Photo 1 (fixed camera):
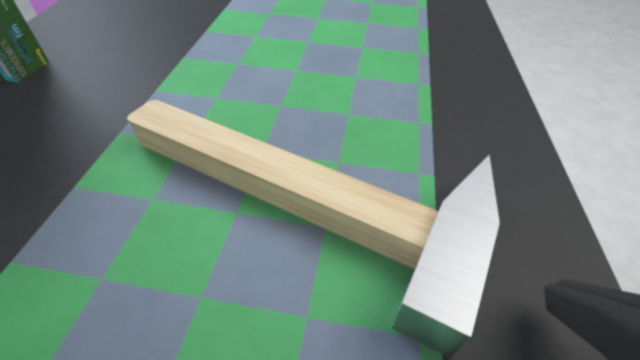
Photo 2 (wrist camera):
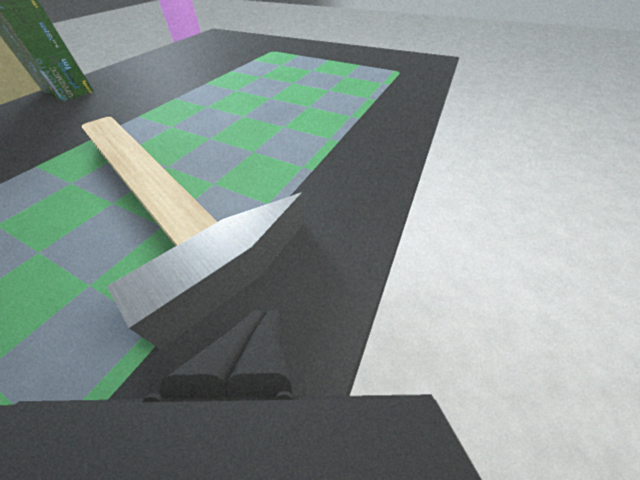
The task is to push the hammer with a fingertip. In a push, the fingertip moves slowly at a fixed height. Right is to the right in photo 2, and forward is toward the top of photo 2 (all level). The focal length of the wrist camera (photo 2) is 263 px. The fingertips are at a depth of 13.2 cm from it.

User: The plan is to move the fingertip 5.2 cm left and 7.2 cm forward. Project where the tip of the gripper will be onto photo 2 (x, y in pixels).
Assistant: (203, 219)

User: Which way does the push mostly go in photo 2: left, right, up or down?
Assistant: up

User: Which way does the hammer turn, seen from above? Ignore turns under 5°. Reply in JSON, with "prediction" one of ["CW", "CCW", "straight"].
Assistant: {"prediction": "CCW"}
